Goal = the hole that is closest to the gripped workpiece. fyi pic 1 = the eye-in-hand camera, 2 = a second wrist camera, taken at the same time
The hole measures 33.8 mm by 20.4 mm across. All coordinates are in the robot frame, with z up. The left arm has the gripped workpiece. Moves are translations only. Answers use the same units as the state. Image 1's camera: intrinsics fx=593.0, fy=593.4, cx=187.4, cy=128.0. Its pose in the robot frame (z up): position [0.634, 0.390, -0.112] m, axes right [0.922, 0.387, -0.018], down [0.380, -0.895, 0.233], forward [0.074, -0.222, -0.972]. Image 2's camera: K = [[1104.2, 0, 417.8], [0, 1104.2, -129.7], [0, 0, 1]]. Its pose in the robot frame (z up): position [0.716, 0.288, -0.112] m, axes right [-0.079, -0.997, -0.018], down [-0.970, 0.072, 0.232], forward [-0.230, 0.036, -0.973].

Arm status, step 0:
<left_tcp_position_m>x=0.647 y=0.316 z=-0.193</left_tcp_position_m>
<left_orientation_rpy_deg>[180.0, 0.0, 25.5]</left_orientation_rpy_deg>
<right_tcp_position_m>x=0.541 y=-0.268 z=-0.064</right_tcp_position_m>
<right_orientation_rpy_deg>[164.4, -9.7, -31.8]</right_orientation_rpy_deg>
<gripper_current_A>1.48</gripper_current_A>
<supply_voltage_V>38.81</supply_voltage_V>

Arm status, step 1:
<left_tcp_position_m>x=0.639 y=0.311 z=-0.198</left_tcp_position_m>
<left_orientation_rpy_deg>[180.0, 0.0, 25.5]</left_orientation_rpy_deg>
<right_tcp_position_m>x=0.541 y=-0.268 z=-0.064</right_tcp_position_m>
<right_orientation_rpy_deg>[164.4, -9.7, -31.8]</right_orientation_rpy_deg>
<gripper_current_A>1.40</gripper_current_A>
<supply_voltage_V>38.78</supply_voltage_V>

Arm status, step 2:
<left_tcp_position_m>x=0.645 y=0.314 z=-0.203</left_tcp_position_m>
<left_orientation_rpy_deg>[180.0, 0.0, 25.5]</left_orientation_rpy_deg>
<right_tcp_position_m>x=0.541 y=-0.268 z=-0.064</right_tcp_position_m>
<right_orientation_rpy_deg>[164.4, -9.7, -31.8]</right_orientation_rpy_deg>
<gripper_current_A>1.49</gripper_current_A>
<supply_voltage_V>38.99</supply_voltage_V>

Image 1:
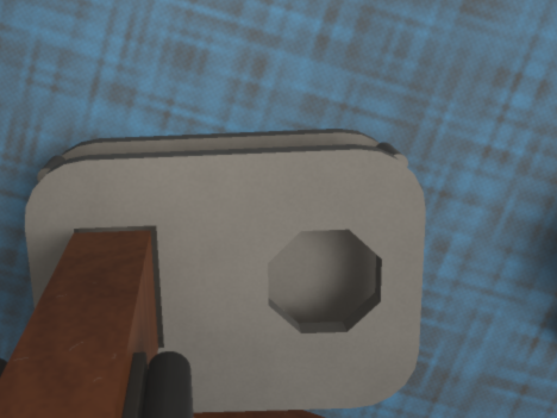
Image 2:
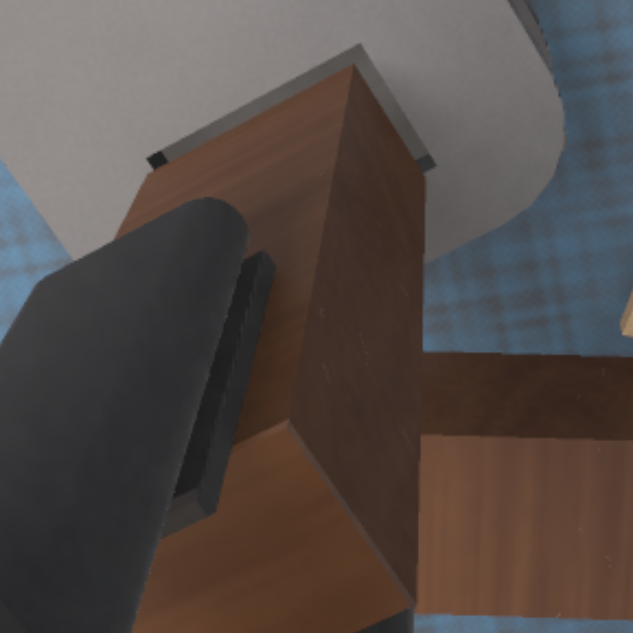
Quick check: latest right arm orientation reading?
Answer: [164.4, -9.7, -31.8]

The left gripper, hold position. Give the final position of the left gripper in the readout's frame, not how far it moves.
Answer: x=0.645 y=0.314 z=-0.203

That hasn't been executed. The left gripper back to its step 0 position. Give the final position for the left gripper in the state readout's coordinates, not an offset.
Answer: x=0.647 y=0.316 z=-0.193

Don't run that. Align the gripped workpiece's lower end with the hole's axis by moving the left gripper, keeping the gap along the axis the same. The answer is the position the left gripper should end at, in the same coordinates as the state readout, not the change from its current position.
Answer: x=0.646 y=0.314 z=-0.203
